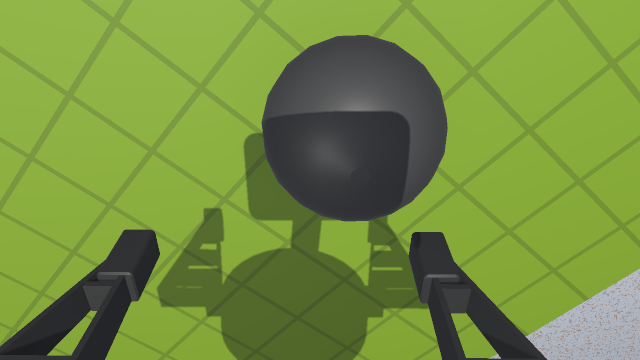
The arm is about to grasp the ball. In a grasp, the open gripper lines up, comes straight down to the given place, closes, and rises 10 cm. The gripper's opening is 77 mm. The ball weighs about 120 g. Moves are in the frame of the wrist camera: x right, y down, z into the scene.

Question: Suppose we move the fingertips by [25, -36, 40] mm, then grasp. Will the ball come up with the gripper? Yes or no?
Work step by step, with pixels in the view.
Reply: Open fingertips: [257, 137] and [451, 138]
Their height above the table: 42 mm
Way in: clear.
The fingers overlap it by 31 mm from their tips.
Width at the pads: 71 mm
Once gripped, the pads press on it about 10° from head-on.
Weight: about 120 g
Center of mass: [353, 130], 1 mm horizontally from the middle of where it's gripped
The pads can hold that.
Answer: Yes

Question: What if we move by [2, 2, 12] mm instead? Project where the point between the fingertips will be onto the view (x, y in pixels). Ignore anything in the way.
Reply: [293, 244]

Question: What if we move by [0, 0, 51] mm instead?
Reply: [293, 226]

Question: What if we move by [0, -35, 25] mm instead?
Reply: [289, 137]

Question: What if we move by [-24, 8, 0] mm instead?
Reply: [206, 269]
